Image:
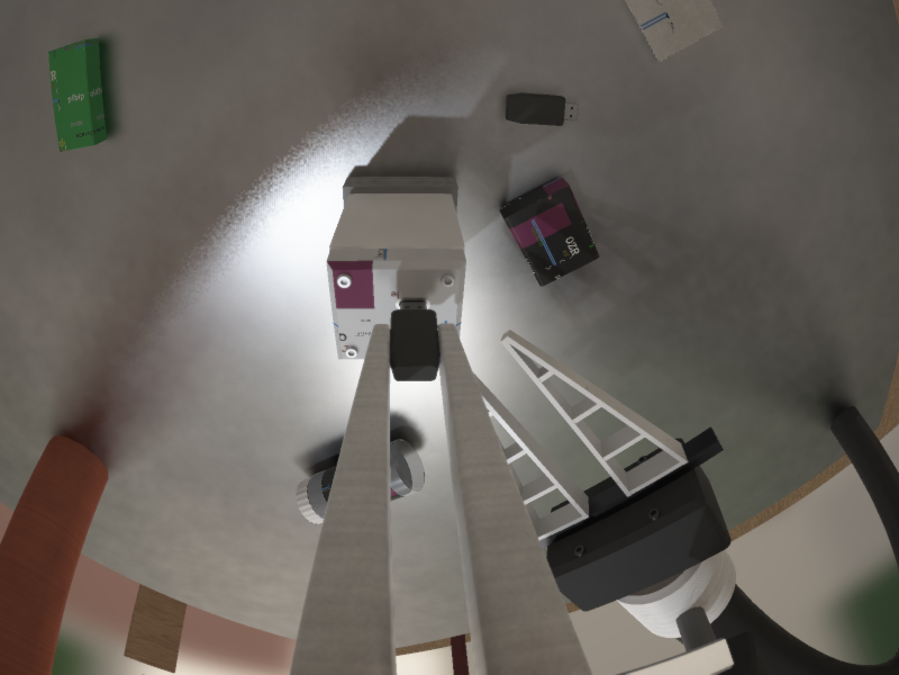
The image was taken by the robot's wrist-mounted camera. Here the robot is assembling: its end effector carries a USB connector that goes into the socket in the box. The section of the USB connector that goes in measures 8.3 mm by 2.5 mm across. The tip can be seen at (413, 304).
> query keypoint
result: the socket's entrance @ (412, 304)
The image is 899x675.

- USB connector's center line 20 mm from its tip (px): (414, 344)
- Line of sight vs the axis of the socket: 34°
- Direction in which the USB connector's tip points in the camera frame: [-0.08, -0.61, 0.79]
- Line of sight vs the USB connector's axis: 34°
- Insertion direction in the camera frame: [-0.08, -0.62, 0.78]
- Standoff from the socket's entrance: 0 mm
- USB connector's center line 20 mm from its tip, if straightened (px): (414, 344)
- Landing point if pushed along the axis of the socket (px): (413, 304)
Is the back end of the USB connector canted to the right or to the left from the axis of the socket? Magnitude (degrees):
0°
